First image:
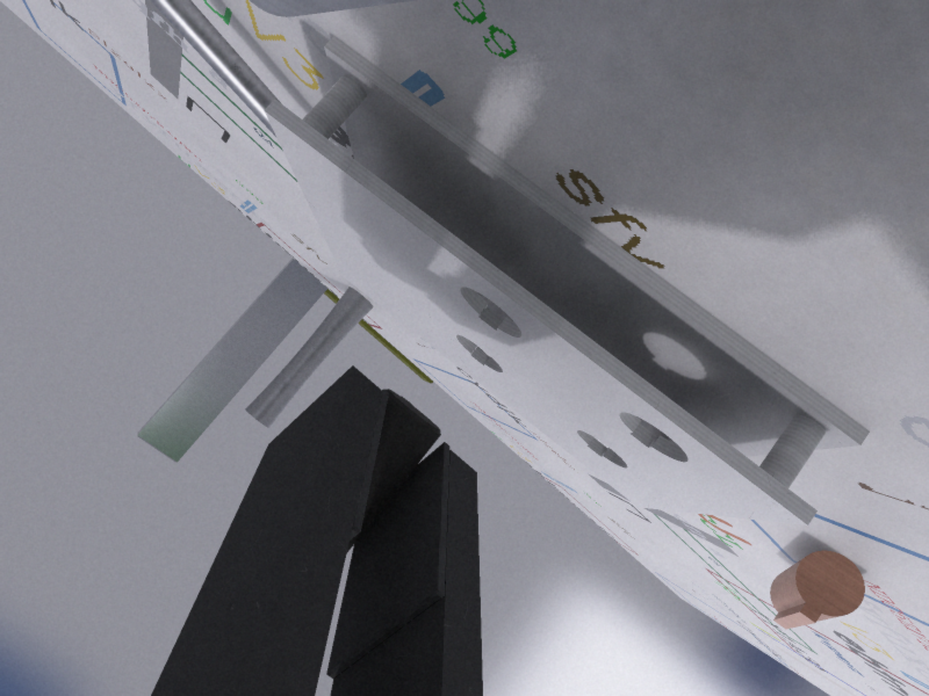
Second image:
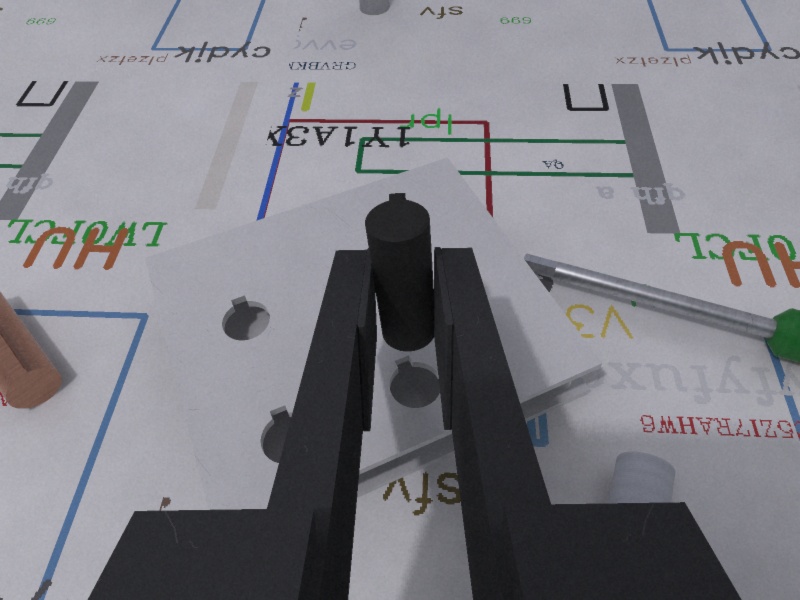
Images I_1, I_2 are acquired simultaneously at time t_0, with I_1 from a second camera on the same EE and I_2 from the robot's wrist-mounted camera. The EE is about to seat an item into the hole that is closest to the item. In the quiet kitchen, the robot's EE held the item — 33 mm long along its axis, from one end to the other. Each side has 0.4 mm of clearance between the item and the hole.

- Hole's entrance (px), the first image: (490, 312)
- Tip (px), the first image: (414, 409)
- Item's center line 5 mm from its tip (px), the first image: (395, 433)
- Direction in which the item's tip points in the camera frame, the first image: [0.62, -0.78, 0.05]
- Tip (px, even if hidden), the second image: (409, 331)
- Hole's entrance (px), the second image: (415, 384)
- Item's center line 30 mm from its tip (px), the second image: (398, 230)
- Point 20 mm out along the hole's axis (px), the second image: (414, 342)
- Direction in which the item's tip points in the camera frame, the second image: [0.08, 0.68, 0.73]
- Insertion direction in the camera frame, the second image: [0.04, 0.59, 0.81]
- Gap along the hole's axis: 20.5 mm
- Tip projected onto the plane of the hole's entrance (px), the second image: (410, 375)
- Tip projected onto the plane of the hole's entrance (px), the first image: (489, 316)
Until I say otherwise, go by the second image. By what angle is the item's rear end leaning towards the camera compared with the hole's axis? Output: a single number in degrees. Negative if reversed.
-7
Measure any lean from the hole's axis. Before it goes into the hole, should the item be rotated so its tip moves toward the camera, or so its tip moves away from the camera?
It should be rotated so its tip moves away from the camera.
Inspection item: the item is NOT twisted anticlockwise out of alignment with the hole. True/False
True
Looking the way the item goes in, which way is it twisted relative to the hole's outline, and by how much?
Clockwise, 23°
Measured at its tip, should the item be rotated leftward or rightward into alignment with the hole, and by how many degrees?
Leftward, 2°
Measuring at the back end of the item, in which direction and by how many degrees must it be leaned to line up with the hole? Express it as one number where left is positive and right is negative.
-2°
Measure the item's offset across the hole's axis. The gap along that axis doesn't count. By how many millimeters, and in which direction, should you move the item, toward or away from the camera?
2.5 mm toward the camera
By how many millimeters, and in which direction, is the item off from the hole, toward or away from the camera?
2.5 mm away from the camera
